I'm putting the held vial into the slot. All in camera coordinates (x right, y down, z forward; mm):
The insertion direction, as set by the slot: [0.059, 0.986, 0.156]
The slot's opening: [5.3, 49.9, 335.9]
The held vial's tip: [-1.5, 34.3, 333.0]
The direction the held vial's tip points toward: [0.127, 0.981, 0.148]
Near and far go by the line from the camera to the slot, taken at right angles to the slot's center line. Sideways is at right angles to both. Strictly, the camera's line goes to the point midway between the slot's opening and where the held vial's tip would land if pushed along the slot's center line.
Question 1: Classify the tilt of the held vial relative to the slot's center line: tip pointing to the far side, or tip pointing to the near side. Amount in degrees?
0.5° to the near side
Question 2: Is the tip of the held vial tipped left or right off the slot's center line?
Right
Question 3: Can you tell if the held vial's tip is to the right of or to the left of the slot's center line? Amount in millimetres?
6 mm left
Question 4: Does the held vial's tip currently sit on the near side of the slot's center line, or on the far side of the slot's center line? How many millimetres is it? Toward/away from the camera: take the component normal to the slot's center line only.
0 mm
